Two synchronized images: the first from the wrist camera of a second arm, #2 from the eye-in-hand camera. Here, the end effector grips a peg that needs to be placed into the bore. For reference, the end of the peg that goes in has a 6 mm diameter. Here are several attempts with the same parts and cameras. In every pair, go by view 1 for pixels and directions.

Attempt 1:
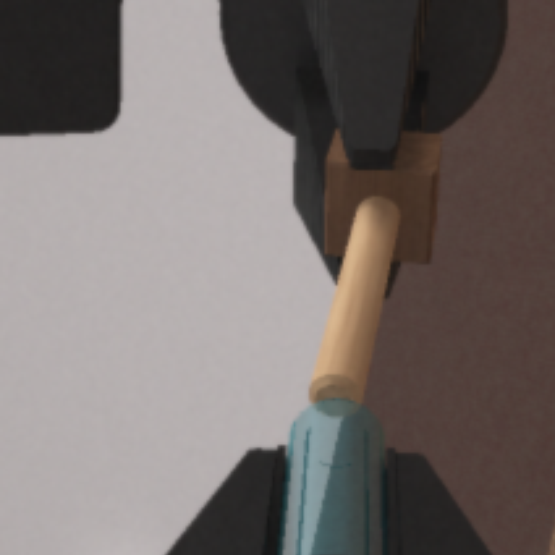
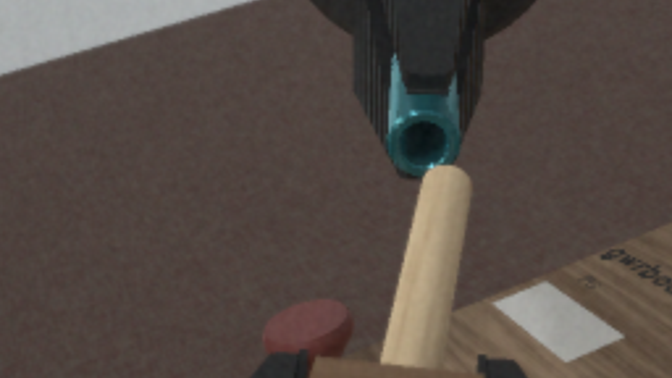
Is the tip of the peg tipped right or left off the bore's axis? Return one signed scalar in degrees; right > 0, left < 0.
-7.1

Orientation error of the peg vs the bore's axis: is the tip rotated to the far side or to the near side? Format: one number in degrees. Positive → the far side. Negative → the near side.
+7.3

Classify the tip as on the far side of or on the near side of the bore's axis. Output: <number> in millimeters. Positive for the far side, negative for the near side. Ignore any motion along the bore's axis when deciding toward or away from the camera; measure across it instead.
+2.8

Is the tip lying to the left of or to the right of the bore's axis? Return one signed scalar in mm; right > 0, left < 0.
-0.5

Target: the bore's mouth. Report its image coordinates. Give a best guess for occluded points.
(337, 437)

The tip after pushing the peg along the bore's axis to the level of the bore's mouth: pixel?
(331, 461)

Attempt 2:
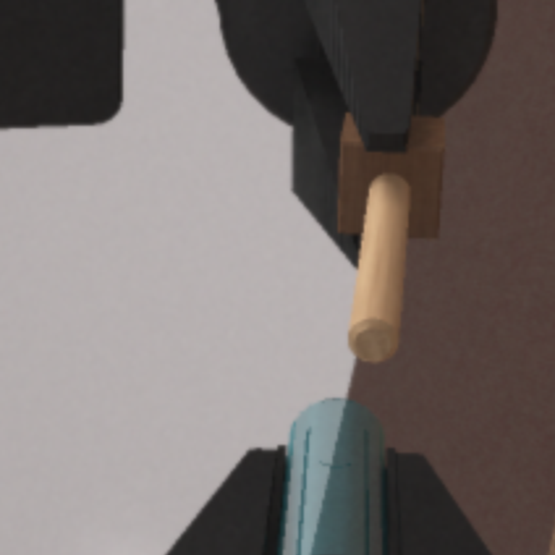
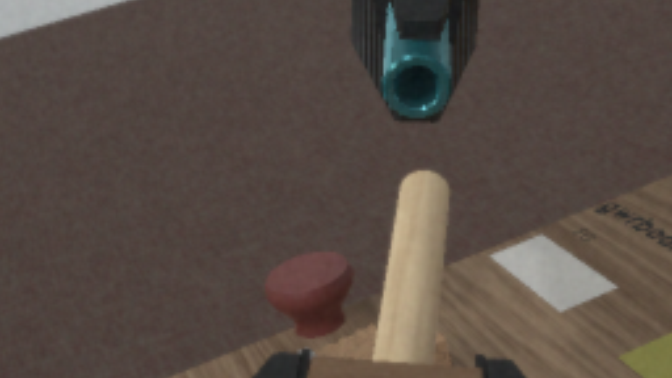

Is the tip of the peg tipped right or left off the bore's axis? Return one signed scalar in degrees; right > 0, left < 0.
-3.8

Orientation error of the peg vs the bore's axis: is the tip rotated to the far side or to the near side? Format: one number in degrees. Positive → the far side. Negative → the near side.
+3.9

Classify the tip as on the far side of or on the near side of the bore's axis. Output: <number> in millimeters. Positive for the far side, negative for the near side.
+1.3

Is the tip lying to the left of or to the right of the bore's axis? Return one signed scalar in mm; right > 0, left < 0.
+3.7

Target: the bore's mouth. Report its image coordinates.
(337, 437)

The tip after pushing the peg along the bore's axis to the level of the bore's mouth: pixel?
(373, 449)

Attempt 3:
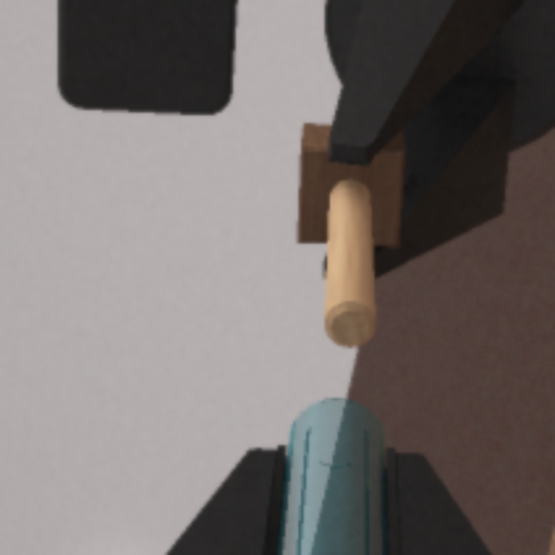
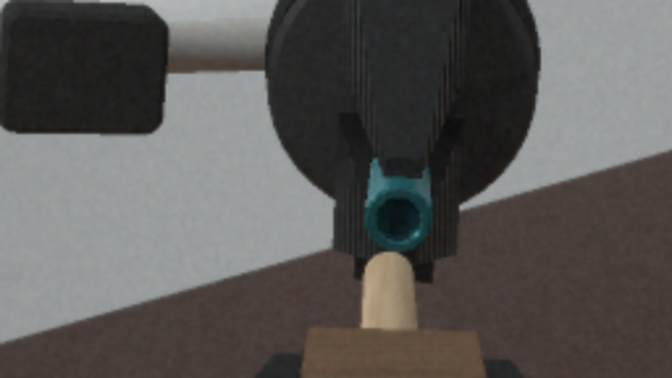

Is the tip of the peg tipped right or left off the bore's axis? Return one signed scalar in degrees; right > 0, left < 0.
+0.6

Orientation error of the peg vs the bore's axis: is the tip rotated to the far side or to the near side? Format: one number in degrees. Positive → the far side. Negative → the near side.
-0.9

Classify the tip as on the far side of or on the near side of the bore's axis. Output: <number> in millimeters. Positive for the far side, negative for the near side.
-1.0

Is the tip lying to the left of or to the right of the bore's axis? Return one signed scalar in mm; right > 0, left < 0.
+1.0

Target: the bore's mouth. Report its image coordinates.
(337, 437)

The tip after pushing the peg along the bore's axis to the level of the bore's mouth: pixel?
(347, 429)
